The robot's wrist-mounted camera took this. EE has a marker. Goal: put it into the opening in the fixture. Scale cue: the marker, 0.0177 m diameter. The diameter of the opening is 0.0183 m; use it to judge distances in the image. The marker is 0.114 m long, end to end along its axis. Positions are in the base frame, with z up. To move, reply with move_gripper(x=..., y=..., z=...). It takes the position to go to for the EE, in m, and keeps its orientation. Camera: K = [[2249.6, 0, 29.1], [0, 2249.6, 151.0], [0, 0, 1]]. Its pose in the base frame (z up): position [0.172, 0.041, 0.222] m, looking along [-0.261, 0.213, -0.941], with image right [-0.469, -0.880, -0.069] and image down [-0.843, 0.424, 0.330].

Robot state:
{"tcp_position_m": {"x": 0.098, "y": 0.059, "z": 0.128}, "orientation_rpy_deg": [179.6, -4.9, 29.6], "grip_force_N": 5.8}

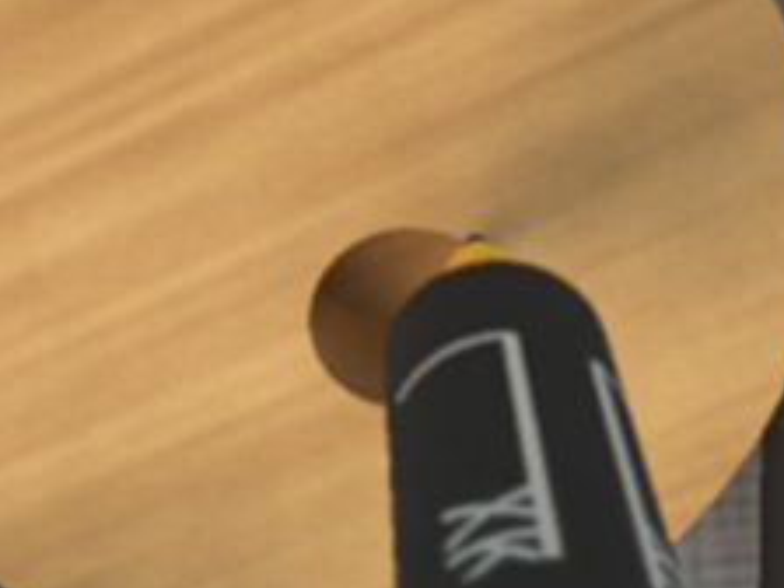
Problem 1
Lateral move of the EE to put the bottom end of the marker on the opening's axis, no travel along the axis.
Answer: move_gripper(x=0.094, y=0.068, z=0.128)
